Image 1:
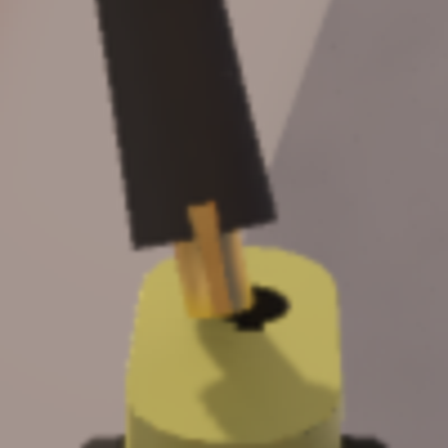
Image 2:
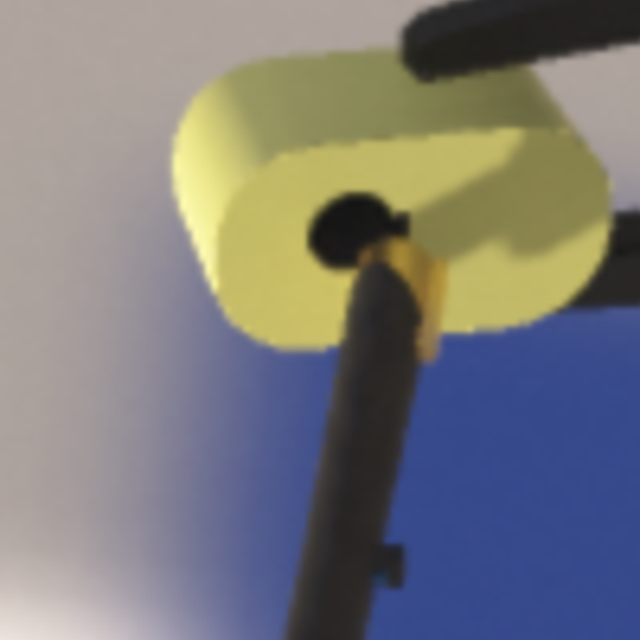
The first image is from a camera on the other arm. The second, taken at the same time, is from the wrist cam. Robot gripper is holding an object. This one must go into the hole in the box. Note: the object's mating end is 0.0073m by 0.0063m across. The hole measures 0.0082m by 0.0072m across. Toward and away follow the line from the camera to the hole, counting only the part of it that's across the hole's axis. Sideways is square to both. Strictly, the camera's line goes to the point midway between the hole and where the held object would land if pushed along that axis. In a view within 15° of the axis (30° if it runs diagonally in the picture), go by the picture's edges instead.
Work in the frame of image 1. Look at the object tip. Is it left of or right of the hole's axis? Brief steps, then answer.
Tip at [220, 311], hole at [250, 305]
Gap along the axis ≈ 1.4 mm
Pushed straight in, it lands at [220, 324]
Its miss has a component of 30.2 px left
Scale that way ≈ 10.7 px/mm
Offset = 30.2 / 10.7 = 2.8 mm
Answer: left
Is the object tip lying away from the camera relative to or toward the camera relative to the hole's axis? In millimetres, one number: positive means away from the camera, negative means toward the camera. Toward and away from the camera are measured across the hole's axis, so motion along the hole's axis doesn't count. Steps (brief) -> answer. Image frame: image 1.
Image 1: tip at [220, 311], hole at [250, 305]
Image 2: tip at [398, 266], hole at [352, 232]
Let g be the gap along the axis, d the offset away from image 1's camera, and s the offset to the right in image 1
s ≈ -2.8 mm
In image 1 it looks -0.6 mm out along the axis: 0.86 g + 0.51 d + 0.01 s = -0.6
In image 2 it looks 2.0 mm across the axis (right is positive): -0.92 d + 0.4 s = 2.0
Solving: g = 1.3 mm, d = -3.4 mm
Answer: -3.4
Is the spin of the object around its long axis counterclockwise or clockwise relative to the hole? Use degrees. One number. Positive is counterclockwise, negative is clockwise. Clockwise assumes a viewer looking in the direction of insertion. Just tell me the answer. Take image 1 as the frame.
8
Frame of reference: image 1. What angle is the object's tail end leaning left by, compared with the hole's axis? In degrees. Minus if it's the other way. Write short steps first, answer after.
Tip at [220, 311]
20 mm back along its center line: [178, 97]
If it were straight, that would be at [220, 112]
The difference has a component of 43.8 px left
At about 11.04 px/mm, that's 43.8 / 11.04 = 4.0 mm
Its tail end leans asin(4.0 / 20) = 12° that way, so its tip points right
Answer: 12
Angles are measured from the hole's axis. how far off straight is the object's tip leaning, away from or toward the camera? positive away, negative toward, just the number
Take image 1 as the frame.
-23°
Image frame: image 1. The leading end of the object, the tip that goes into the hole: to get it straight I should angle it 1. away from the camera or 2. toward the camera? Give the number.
1
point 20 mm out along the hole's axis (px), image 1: [252, 111]
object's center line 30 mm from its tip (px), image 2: [342, 547]
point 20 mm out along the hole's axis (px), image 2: [421, 366]
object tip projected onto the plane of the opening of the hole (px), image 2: [393, 257]
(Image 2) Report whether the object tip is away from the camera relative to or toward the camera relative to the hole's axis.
away
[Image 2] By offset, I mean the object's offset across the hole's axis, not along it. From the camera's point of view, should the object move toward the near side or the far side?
Toward the near side.
